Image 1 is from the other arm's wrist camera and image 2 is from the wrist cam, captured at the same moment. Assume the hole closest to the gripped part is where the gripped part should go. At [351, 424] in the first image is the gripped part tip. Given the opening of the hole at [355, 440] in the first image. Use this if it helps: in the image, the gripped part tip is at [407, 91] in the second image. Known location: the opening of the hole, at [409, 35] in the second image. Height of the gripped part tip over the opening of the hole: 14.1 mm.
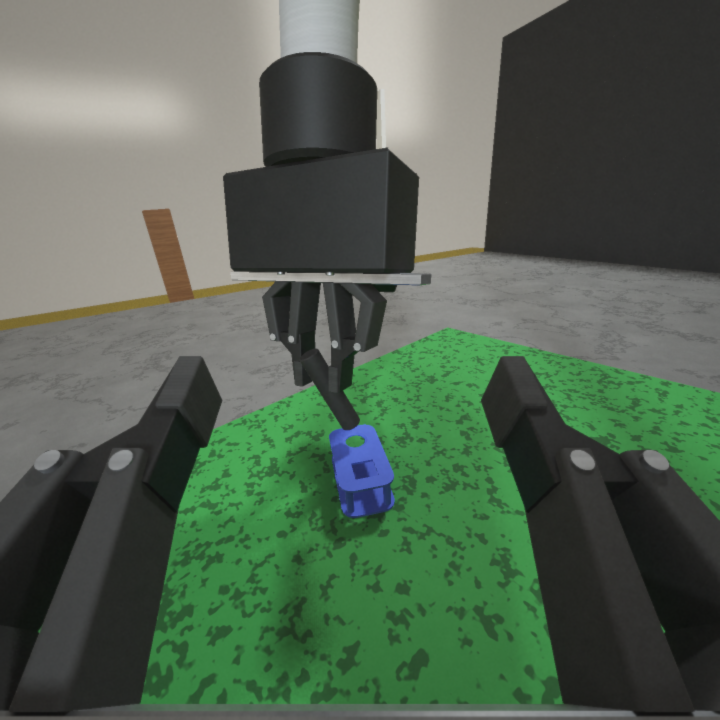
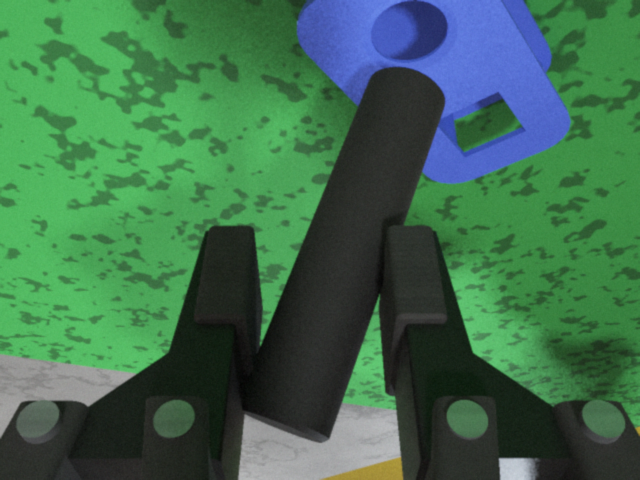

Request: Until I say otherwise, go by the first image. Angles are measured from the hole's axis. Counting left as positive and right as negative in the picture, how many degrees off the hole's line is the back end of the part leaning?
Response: 23°
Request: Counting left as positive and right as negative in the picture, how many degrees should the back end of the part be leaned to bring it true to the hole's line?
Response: -23°
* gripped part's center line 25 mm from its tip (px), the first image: [335, 397]
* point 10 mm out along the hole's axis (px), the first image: [354, 428]
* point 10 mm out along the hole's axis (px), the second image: [413, 72]
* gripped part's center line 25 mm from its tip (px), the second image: [362, 209]
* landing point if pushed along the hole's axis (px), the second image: [402, 38]
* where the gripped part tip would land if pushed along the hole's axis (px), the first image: [353, 440]
